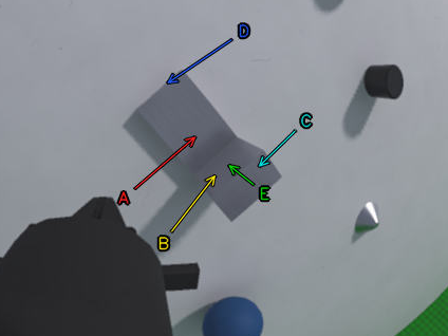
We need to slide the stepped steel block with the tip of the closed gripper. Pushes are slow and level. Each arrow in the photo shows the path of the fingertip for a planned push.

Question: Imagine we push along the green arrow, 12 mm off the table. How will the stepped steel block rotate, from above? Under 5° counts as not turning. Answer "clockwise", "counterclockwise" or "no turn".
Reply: no turn
